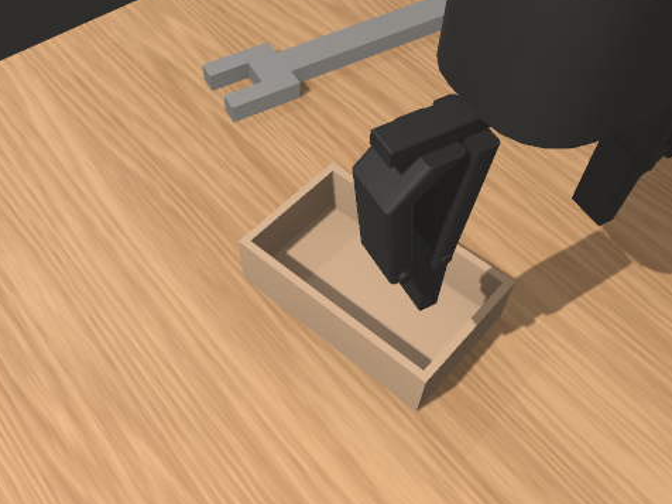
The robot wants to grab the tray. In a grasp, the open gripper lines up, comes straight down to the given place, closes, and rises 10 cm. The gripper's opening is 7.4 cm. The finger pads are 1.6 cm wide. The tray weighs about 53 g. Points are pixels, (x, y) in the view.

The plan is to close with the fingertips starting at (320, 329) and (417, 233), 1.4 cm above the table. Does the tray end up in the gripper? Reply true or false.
true
